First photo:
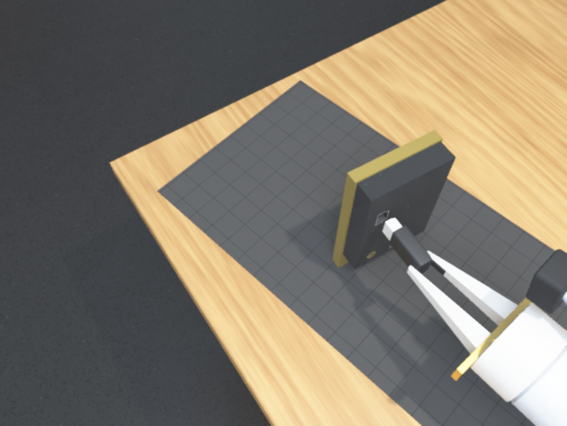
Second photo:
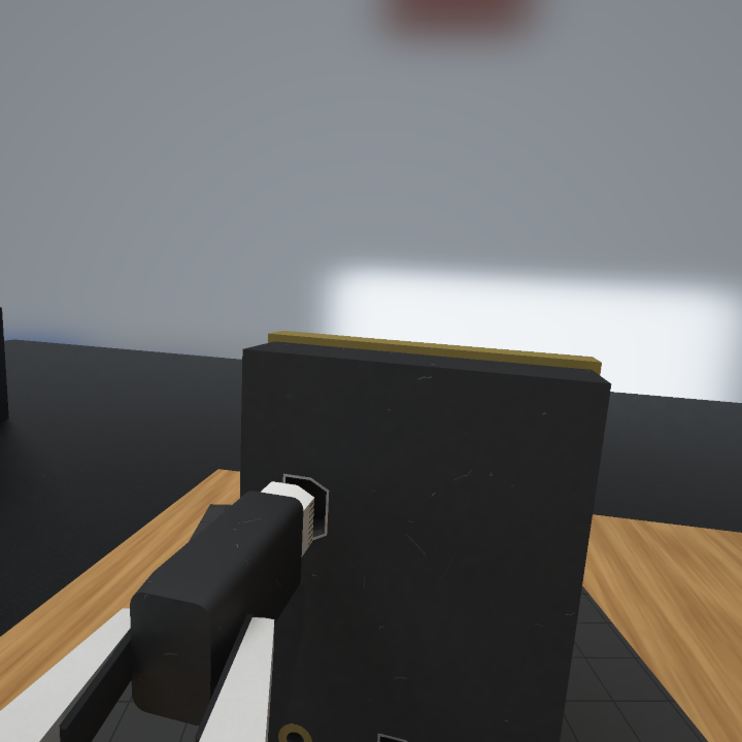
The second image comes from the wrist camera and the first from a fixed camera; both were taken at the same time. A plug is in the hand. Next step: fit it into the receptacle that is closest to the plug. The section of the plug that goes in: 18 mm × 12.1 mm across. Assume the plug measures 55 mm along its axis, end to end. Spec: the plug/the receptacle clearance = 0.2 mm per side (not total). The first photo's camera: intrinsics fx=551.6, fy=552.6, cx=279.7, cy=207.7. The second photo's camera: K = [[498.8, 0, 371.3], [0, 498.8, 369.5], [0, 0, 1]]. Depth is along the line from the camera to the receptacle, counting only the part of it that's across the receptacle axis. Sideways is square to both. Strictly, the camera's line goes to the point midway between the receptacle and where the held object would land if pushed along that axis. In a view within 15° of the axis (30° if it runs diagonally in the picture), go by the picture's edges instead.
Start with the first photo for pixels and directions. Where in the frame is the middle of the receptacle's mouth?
(382, 217)

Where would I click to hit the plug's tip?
(388, 223)

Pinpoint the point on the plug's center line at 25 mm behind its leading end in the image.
(404, 243)

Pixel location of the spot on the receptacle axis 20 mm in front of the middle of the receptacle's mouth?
(394, 232)

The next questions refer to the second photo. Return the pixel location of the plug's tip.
(292, 515)

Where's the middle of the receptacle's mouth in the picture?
(304, 509)

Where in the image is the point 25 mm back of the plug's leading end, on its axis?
(250, 564)

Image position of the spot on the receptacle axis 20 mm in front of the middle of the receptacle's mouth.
(277, 542)

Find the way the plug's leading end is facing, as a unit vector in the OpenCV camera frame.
[0.21, -0.15, 0.96]

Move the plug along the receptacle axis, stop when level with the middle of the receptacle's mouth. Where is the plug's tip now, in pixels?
(305, 500)

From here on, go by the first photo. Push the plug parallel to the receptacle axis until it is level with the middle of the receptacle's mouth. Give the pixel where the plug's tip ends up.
(382, 216)

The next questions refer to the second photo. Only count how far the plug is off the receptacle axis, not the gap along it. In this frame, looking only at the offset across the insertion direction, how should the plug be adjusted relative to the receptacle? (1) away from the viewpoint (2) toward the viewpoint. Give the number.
1

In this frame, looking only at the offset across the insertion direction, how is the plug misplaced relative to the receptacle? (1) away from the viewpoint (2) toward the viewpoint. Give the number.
2
